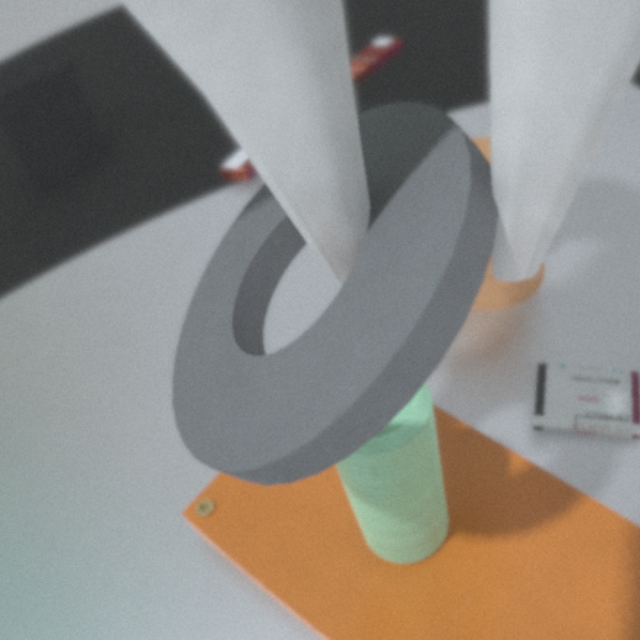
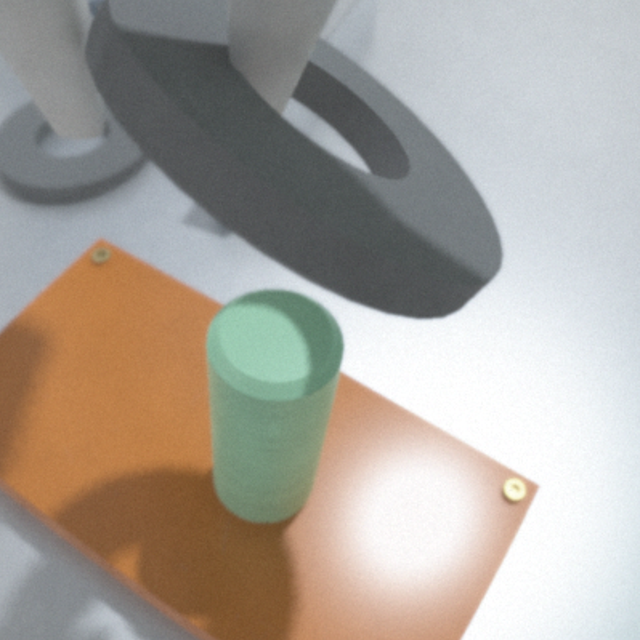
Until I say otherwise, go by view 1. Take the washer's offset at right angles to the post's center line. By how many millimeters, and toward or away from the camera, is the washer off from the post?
4.8 mm toward the camera.
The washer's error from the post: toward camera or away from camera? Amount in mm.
Toward camera, 4.8 mm.
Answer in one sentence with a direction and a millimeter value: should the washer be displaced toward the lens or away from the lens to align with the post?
It should be displaced 4.8 mm away from the lens.
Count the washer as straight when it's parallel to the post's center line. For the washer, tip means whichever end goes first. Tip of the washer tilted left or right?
Right
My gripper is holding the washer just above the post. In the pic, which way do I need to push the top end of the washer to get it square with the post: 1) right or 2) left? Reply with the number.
1
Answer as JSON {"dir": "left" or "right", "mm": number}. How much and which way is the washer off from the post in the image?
{"dir": "left", "mm": 2.9}
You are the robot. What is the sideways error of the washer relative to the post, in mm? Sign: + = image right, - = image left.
-2.9 mm
